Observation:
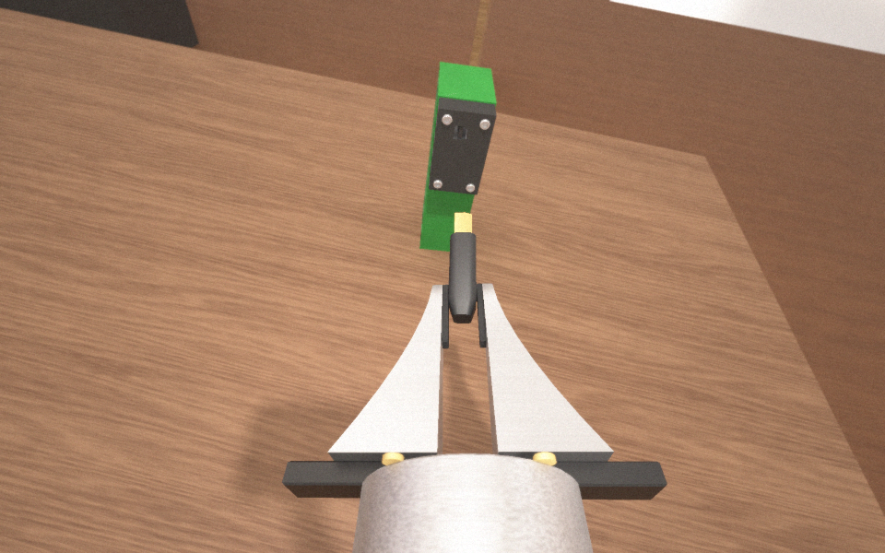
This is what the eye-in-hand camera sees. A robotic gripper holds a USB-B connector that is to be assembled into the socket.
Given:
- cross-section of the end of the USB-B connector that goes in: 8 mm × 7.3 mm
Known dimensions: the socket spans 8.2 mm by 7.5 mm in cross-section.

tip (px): [463, 217]
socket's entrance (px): [460, 133]
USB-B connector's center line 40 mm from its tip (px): [462, 302]
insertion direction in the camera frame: [0.03, -0.75, 0.66]
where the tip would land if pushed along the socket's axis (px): [461, 126]
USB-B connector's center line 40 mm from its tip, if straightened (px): [465, 289]
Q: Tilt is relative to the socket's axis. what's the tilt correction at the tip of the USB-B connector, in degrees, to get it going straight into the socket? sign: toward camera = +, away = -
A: -13°
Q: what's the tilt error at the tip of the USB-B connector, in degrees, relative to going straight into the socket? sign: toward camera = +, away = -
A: +13°
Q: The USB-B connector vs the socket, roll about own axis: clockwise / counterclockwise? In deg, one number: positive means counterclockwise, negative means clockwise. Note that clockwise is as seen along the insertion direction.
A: 11
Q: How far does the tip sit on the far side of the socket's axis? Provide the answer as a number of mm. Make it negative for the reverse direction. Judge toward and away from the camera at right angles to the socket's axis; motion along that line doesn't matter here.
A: -4.4
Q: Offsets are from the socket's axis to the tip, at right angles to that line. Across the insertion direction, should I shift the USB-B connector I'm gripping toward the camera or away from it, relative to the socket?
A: I should shift it away from the camera.
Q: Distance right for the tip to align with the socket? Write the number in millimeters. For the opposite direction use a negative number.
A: -0.5
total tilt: 13 degrees
